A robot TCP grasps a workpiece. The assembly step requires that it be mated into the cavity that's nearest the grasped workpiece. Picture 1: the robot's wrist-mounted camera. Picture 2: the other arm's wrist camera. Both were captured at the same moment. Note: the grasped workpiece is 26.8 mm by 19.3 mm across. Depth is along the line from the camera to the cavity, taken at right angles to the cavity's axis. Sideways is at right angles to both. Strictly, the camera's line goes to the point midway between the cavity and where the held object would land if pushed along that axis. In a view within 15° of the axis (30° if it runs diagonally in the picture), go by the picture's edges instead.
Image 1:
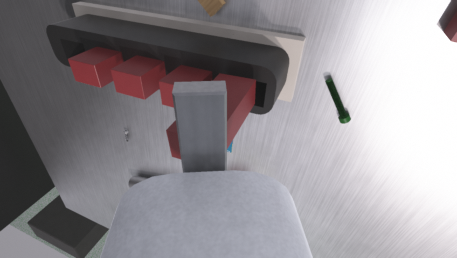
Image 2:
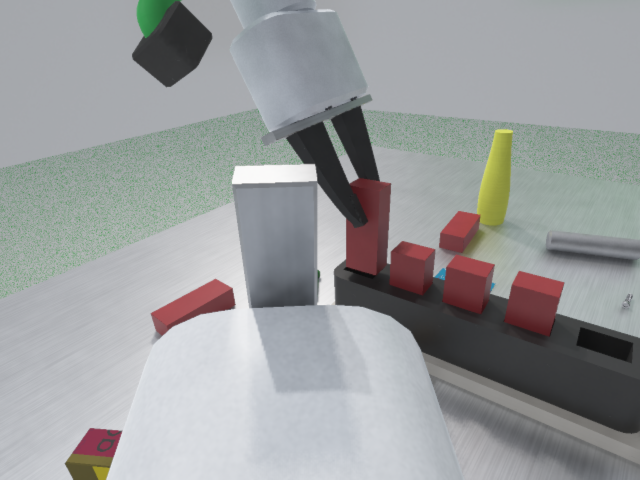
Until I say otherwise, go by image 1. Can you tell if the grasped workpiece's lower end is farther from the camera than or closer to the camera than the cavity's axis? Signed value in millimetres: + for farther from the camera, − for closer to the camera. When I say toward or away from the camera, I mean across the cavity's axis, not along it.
-1.6
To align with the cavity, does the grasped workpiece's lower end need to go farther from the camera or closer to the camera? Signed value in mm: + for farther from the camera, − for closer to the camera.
+1.6
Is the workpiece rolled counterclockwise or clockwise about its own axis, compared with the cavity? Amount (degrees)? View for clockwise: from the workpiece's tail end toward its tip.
3° counterclockwise
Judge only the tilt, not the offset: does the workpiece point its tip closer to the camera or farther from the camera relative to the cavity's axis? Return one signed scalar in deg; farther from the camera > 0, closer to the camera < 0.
-2
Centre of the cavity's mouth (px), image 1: x=246, y=91
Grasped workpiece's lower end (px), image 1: x=237, y=88
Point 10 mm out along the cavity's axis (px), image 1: x=242, y=98
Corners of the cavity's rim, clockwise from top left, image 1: x=230, y=75, x=266, y=83, x=263, y=107, x=229, y=99
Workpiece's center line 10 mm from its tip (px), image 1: x=232, y=95
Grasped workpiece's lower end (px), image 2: x=366, y=265
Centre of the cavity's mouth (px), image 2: x=363, y=268
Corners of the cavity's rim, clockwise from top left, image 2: x=342, y=269, x=355, y=258, x=384, y=267, x=372, y=279
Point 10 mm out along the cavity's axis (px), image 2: x=363, y=258
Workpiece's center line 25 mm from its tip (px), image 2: x=367, y=237
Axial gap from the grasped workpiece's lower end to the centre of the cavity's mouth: 6.6 mm
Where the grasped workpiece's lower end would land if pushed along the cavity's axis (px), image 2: x=366, y=272
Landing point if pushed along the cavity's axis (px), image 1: x=240, y=84
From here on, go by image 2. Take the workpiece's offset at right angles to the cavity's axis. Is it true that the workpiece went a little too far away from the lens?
No
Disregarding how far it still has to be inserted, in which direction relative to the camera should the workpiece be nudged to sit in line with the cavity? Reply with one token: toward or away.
away
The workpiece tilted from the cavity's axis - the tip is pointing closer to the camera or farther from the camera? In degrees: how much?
2° closer
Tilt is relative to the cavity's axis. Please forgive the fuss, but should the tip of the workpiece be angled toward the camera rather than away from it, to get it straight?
No
